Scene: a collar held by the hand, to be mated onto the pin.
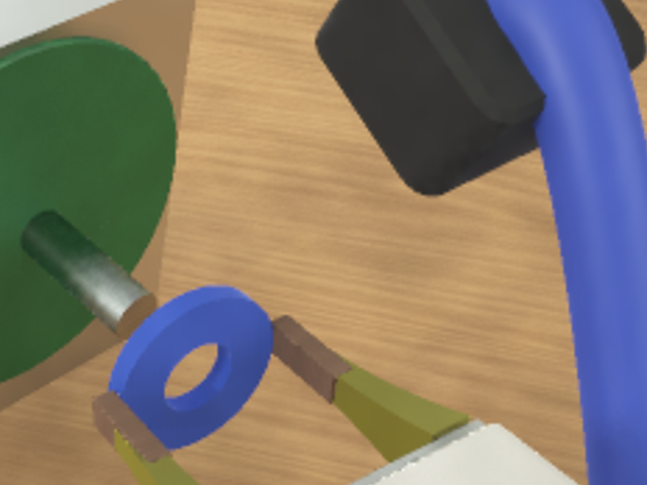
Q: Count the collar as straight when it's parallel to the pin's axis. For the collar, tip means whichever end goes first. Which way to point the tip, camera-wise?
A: Toward the camera.
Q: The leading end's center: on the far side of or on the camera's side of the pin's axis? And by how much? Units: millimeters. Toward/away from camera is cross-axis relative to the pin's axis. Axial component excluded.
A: 1.9 mm to the far side
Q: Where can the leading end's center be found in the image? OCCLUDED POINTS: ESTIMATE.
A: (184, 364)
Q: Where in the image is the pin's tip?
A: (137, 317)
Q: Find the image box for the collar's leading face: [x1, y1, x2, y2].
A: [107, 284, 258, 436]
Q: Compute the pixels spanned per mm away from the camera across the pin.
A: 1.6
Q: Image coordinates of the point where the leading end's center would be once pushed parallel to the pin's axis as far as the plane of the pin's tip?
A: (137, 322)
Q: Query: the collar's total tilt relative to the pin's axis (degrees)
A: 12
